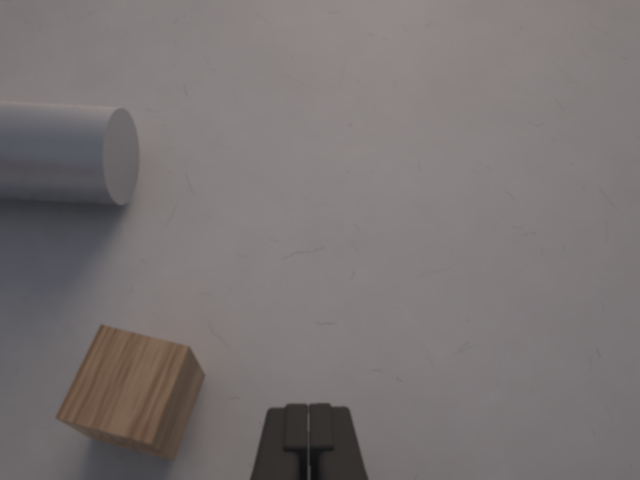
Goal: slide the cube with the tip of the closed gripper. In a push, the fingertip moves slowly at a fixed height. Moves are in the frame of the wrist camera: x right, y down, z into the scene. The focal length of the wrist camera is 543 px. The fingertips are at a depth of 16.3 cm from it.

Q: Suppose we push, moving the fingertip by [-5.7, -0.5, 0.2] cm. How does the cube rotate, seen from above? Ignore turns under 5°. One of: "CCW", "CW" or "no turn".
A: CW

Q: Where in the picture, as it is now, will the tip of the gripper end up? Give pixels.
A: [120, 414]

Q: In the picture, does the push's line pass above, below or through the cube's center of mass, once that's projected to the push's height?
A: Below it
